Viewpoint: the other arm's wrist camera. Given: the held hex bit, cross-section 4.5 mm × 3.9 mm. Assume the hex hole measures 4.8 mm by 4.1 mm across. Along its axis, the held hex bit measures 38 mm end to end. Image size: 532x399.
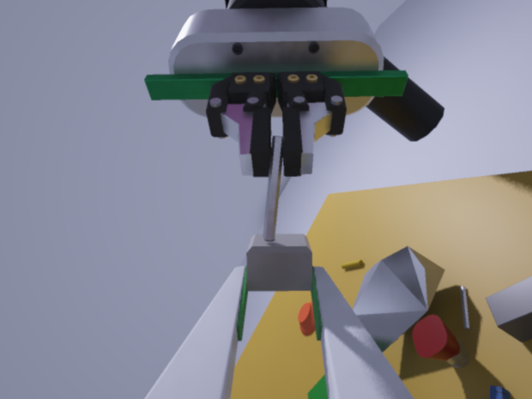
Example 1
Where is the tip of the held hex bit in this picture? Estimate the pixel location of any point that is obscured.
[268, 239]
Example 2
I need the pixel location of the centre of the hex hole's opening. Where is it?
[270, 239]
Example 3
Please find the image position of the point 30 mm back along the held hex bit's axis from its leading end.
[276, 159]
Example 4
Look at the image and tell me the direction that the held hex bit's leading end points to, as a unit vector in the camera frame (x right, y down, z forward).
[-0.10, 0.98, 0.15]
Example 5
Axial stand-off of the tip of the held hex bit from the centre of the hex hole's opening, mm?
1 mm
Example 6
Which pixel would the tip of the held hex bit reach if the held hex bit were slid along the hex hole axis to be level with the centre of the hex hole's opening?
[268, 242]
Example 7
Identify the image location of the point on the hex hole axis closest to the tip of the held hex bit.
[269, 236]
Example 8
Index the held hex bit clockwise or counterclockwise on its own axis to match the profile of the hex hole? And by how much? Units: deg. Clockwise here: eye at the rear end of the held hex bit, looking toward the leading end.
Hard to tell from this view: probably between 7 degrees clockwise and 32 degrees counterclockwise. I'd look again from closer, or from another side.
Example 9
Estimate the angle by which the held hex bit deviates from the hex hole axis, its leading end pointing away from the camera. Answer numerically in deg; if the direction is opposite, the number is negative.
3
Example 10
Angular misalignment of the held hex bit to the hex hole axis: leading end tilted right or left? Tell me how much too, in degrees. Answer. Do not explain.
left, 6 degrees
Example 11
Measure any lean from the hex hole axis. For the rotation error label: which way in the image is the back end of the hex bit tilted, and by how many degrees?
Right, 6°
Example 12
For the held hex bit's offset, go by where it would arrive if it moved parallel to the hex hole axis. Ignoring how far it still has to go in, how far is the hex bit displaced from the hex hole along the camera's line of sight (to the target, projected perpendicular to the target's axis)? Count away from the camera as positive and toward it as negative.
-3 mm
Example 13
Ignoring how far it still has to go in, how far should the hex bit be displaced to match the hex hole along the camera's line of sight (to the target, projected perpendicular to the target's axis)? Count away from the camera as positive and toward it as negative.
+3 mm
